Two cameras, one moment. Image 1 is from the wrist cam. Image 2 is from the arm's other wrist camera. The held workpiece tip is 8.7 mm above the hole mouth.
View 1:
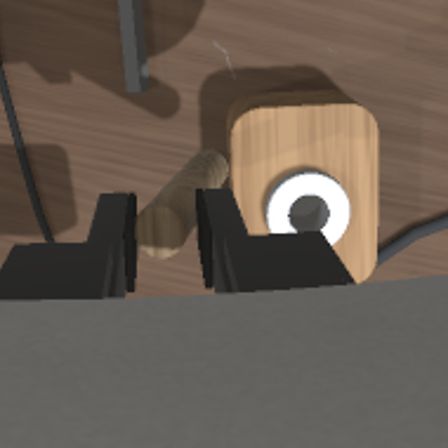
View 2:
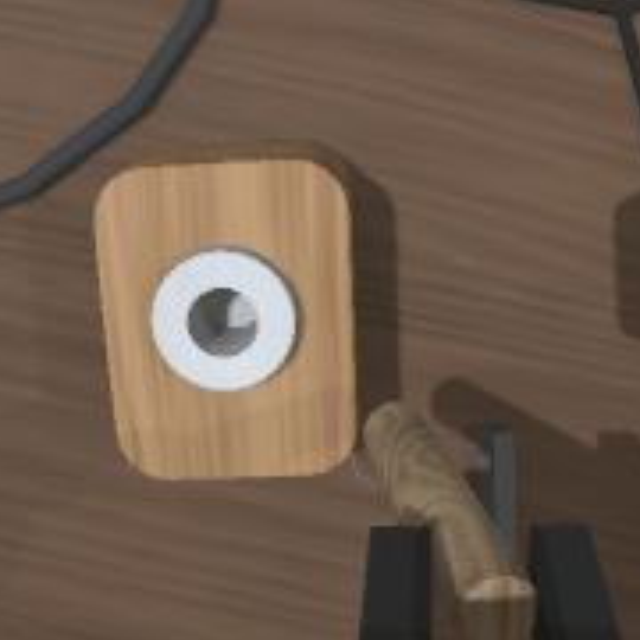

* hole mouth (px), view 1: (309, 214)
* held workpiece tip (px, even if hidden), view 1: (209, 168)
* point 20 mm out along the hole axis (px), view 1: (318, 234)
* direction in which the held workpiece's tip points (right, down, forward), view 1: [0.20, -0.12, 0.97]
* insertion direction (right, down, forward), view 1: [0.02, -0.14, 0.99]
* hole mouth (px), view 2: (222, 323)
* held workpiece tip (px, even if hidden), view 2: (394, 429)
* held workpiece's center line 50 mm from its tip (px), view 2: (468, 562)
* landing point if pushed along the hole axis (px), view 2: (393, 412)
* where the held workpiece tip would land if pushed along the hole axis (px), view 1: (209, 161)
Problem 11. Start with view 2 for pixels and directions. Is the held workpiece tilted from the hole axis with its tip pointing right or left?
left
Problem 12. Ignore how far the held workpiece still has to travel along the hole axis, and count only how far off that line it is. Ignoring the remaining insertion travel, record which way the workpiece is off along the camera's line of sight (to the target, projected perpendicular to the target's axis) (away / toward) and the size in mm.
Away, 13.9 mm
